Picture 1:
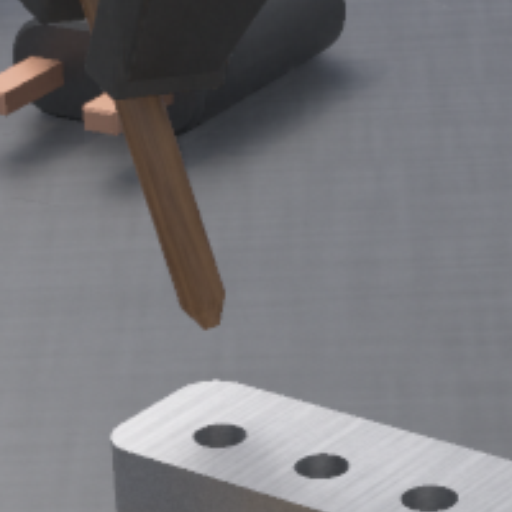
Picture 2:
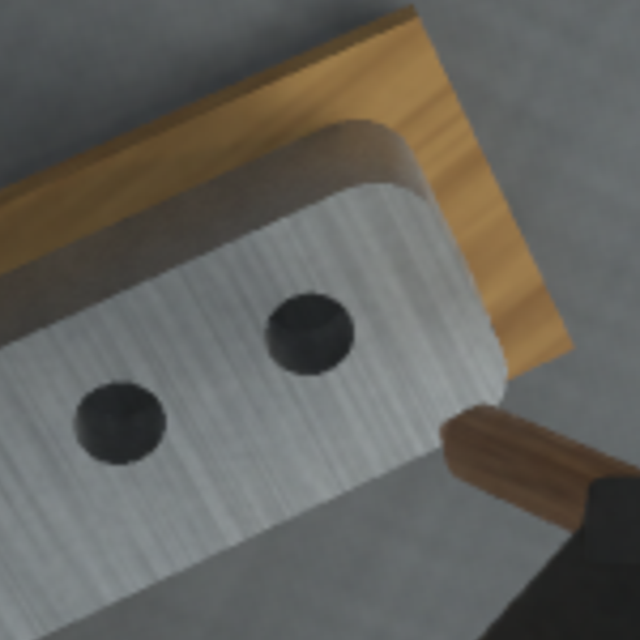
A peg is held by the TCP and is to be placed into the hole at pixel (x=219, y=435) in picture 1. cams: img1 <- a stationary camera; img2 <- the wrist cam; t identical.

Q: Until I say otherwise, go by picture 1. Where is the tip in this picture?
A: (212, 327)

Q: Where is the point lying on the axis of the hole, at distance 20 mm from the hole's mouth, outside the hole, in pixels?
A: (212, 276)

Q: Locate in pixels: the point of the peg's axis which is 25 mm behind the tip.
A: (145, 123)

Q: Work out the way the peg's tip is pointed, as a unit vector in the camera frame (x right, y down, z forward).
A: [0.32, 0.94, 0.11]

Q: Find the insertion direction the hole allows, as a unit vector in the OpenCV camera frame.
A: [0.10, 0.85, 0.52]

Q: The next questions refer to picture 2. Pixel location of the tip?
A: (450, 430)

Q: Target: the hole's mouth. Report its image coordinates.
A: (309, 334)

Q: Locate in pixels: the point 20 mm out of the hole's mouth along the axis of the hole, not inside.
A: (329, 445)

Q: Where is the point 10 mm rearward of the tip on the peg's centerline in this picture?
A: (535, 469)

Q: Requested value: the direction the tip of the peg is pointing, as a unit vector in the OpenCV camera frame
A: [-0.68, -0.17, 0.71]

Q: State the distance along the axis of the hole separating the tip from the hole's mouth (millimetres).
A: 9.3 mm

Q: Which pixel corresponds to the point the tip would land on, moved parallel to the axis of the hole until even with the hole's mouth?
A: (435, 380)

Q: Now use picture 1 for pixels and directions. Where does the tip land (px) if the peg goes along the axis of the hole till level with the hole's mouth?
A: (215, 399)

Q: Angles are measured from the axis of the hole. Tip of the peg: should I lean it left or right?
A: Left.

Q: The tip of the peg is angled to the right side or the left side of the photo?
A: It is angled to the right side.

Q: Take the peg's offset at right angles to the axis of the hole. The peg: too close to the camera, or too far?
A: Too far

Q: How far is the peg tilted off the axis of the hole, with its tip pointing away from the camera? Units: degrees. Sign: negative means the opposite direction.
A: -23.2

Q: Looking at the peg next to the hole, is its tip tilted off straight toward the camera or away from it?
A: Its tip is tilted off toward the camera.
